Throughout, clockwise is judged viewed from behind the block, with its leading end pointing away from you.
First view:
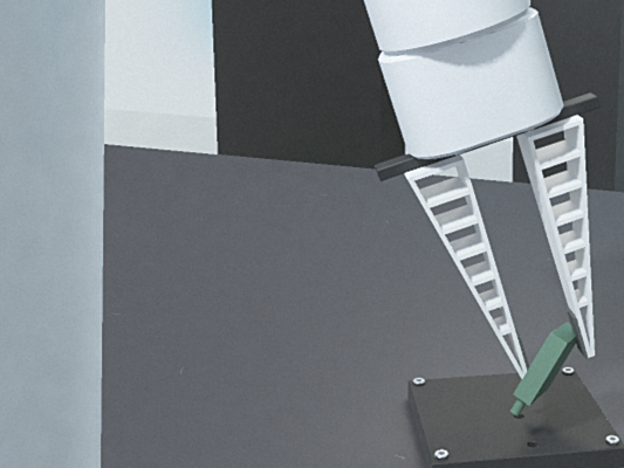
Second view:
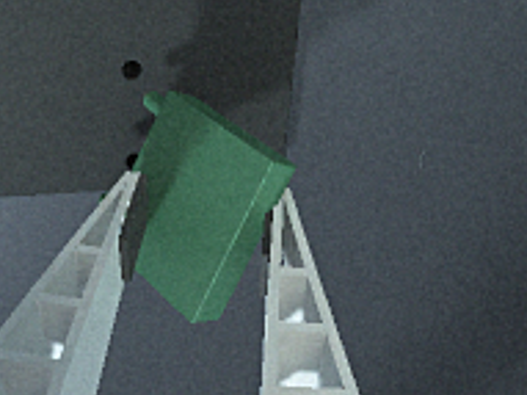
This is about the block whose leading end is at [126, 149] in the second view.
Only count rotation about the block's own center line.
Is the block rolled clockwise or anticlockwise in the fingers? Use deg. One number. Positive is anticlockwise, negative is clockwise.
-32
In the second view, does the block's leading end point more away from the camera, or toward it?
Away
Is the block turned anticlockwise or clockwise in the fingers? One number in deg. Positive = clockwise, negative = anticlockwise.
32
